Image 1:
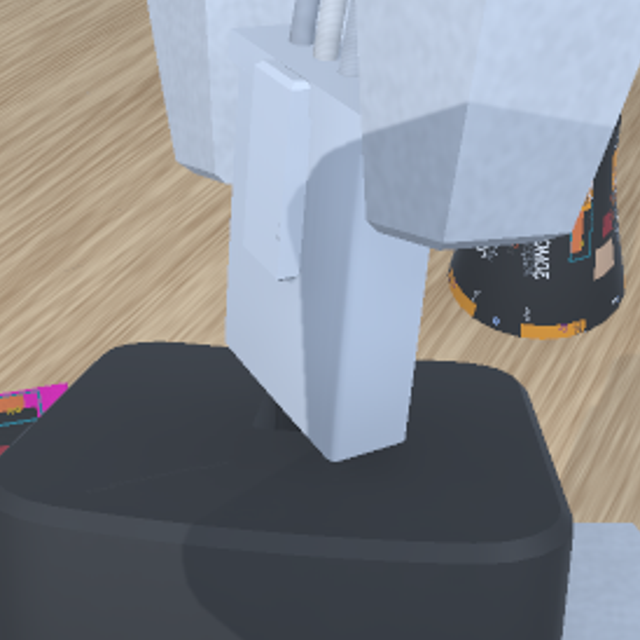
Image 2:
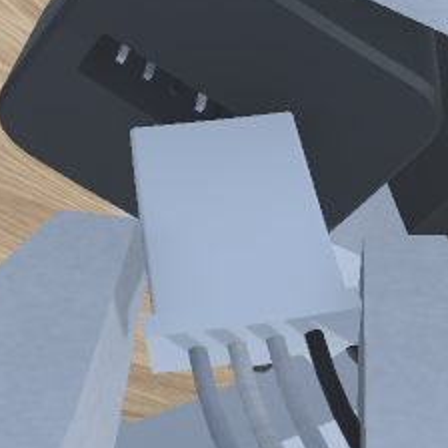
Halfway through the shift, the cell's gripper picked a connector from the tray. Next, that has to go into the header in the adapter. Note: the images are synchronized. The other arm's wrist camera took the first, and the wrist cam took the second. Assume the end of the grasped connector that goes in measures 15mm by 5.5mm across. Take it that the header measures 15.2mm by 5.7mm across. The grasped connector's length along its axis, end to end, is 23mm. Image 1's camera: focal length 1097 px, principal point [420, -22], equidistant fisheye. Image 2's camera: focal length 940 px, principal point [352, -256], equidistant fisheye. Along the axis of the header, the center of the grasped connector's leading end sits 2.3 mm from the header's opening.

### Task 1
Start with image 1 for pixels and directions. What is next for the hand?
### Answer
Tilt the connector's back end 17° away from the camera, pivoting on its tip. Twist it 35° clockwise, as seen from its back end. Move the connector 6.1 mm away from the camera. Then slide it straight in.

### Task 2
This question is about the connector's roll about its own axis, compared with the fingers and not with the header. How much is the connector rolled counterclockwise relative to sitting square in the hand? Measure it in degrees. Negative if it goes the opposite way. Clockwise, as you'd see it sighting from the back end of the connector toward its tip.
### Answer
-1
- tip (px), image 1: [309, 391]
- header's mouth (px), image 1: [305, 395]
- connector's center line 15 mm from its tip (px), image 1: [326, 184]
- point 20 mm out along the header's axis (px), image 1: [317, 117]
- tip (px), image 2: [212, 138]
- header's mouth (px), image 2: [157, 94]
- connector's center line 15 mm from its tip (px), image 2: [239, 267]
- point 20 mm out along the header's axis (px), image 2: [111, 247]
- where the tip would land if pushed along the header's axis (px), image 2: [215, 122]
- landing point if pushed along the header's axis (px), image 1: [308, 424]

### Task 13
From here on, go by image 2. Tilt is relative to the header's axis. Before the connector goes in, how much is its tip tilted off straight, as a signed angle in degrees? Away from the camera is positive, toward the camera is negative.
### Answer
-3°

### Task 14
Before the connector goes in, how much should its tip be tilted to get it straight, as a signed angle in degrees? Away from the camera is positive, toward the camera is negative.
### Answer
+3°
